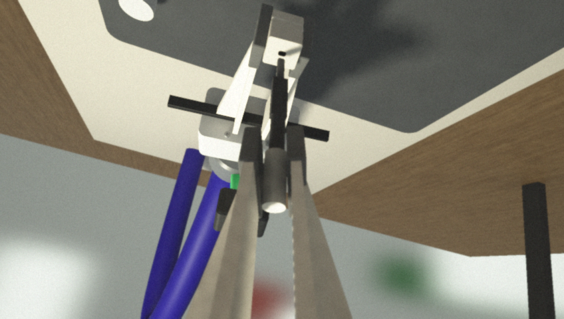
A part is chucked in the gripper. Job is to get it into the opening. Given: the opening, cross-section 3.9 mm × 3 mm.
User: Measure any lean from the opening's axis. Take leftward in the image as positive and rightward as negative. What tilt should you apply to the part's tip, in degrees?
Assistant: -2°
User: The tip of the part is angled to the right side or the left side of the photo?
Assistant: It is angled to the left side.
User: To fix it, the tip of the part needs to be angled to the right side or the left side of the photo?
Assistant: It needs to be angled to the right side.
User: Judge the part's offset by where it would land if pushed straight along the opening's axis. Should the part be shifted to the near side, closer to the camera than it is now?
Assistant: Yes
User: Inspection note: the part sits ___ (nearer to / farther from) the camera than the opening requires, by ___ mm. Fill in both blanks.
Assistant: Farther from, 1.1 mm
